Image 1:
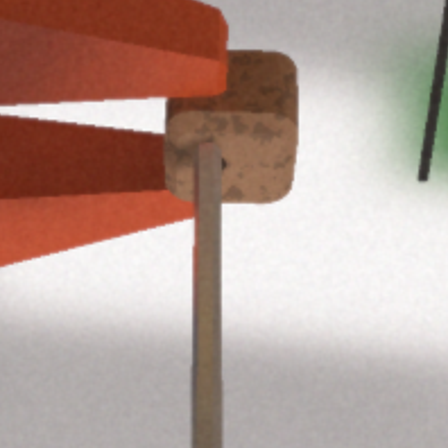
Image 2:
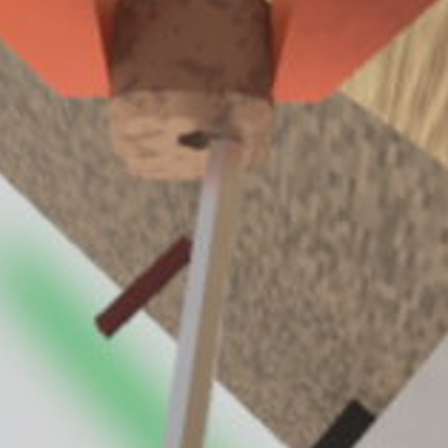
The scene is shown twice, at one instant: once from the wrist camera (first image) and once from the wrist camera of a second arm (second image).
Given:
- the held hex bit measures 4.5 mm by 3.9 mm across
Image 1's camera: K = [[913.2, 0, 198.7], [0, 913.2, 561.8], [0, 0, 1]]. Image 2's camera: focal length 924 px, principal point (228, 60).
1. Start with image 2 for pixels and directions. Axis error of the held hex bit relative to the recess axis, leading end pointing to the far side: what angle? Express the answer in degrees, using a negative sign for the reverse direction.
-1
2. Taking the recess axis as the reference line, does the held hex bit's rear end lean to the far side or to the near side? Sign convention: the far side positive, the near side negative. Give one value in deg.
1
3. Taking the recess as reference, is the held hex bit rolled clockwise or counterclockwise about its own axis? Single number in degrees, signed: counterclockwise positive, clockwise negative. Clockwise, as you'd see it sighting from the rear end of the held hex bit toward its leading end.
8
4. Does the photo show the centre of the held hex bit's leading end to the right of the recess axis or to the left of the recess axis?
Right
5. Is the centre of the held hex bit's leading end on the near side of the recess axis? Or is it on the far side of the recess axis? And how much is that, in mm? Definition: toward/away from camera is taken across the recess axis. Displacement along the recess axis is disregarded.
Near side, 0.4 mm
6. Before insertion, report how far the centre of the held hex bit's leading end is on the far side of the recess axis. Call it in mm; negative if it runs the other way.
-0.4
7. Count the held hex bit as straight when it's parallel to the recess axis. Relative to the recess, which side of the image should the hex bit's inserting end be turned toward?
Left
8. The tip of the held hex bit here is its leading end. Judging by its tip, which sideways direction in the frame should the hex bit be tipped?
Left
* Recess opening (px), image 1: (210, 164)
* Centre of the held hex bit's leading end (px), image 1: (207, 150)
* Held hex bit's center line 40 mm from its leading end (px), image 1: (206, 378)
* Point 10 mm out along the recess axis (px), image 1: (209, 211)
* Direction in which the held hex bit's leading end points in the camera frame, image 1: [0.01, -0.96, 0.27]
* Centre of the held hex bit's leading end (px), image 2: (228, 144)
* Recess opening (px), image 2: (199, 140)
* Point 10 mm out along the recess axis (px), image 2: (197, 224)
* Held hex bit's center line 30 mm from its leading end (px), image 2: (187, 423)
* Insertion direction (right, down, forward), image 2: [0.01, -0.87, 0.50]
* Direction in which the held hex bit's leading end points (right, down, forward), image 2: [0.13, -0.87, 0.47]
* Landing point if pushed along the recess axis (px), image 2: (228, 139)
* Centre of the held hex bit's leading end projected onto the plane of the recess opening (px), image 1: (208, 147)
